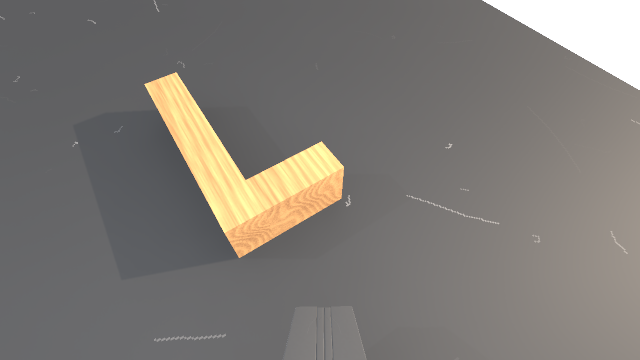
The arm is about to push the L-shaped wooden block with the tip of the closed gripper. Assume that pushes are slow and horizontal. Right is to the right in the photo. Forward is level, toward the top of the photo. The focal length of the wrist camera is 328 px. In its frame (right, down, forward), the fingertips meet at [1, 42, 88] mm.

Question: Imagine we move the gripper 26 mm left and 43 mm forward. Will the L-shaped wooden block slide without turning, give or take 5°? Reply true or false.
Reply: true

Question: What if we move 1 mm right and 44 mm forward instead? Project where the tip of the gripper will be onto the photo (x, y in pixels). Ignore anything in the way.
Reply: [325, 196]

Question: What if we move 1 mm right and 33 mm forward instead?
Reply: [327, 226]
